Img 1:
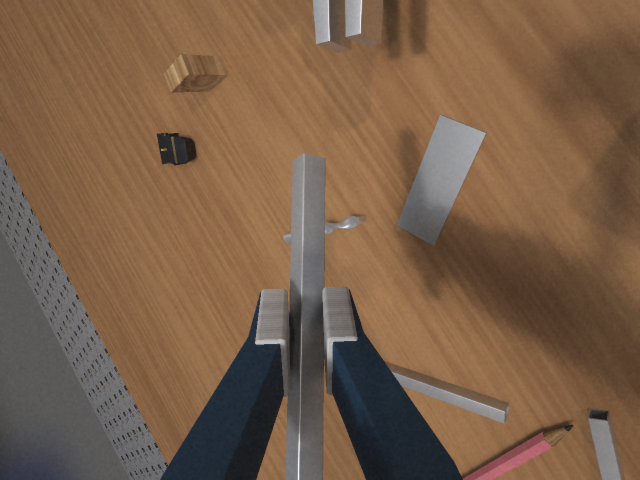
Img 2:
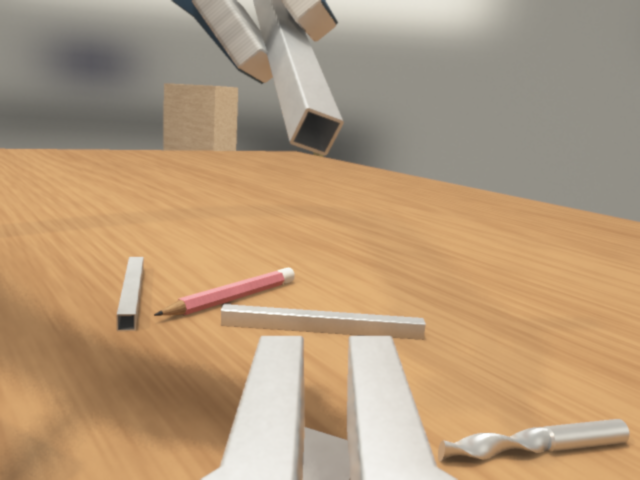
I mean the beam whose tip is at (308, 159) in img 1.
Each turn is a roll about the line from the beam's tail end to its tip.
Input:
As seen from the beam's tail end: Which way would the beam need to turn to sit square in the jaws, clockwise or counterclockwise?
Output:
counterclockwise
